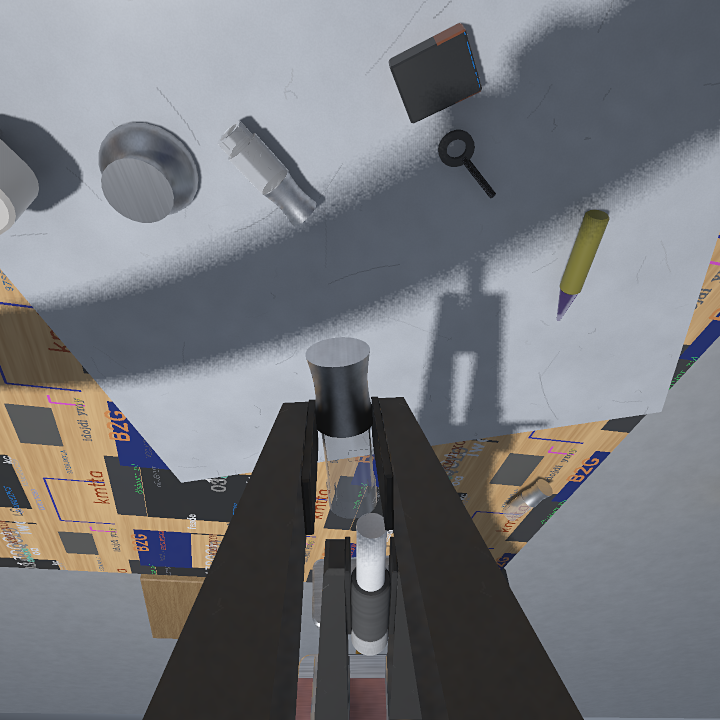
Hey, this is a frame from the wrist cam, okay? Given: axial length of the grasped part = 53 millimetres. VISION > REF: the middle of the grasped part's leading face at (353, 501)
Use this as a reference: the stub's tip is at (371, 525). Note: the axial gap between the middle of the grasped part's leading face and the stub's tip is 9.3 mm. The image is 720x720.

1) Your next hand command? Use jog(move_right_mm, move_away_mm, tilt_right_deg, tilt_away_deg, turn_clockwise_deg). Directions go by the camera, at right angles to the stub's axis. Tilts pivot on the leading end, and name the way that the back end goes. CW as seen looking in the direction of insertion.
jog(5.9, -1.7, 4, -7, 0)
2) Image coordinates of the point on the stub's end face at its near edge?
(371, 538)
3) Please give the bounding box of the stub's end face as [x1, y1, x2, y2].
[356, 512, 387, 538]
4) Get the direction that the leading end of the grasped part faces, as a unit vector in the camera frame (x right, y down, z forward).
[0.07, 0.88, 0.47]
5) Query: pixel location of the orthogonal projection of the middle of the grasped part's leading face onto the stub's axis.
(372, 506)
